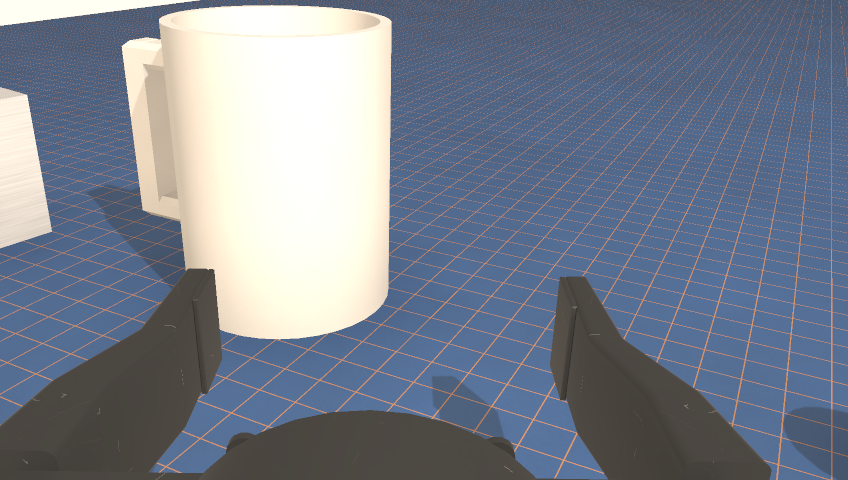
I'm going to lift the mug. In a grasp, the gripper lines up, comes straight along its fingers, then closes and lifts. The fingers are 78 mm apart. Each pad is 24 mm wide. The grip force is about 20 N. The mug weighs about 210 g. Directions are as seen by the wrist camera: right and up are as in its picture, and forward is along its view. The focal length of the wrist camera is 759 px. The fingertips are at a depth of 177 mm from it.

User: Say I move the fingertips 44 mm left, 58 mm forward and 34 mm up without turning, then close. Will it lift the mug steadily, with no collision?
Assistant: No.
